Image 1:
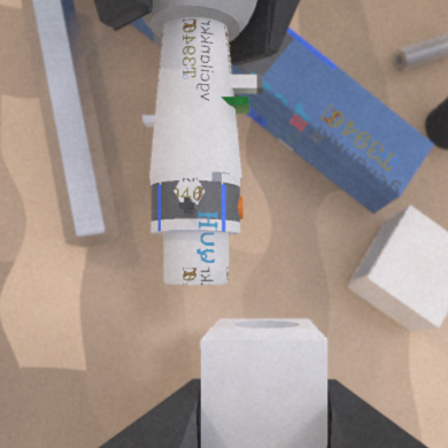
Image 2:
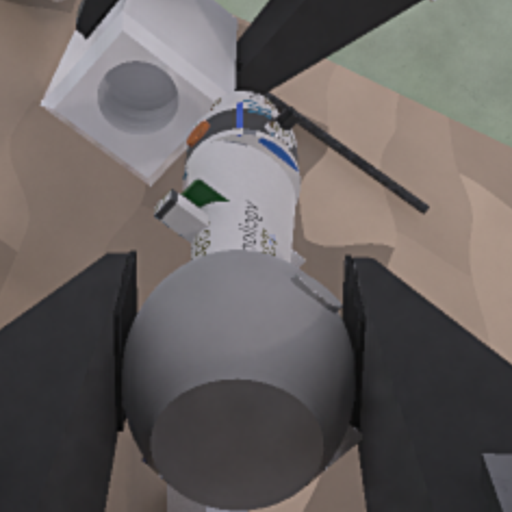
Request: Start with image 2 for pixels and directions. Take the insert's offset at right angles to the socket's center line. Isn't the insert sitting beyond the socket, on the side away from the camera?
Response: No
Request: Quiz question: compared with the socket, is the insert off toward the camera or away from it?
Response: Toward it
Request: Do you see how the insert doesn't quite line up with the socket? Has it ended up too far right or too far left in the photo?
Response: It's ended up too far right.
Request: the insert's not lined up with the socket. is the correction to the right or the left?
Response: to the left
